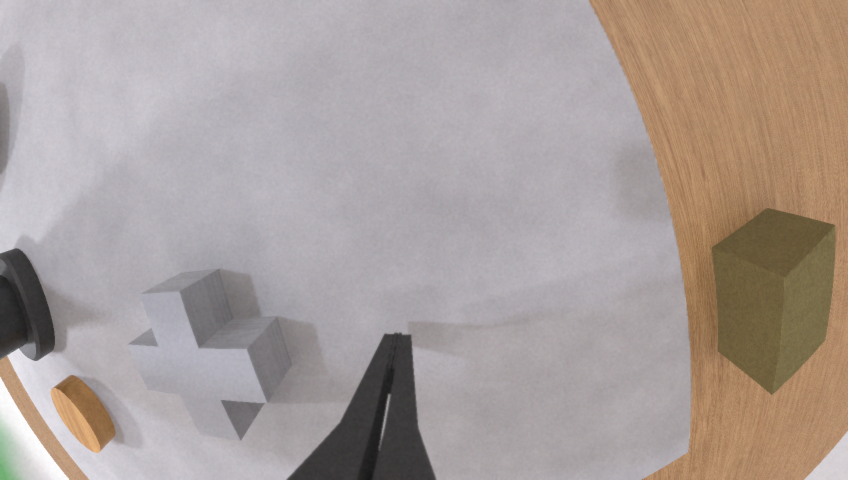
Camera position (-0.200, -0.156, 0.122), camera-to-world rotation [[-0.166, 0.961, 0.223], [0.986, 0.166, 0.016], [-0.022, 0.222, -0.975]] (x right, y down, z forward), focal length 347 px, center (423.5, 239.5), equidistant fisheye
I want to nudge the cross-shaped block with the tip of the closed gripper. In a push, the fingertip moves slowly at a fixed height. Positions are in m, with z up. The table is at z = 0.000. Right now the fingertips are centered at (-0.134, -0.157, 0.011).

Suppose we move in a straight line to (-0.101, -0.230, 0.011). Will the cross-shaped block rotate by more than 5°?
Yes

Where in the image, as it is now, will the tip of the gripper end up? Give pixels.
(228, 371)
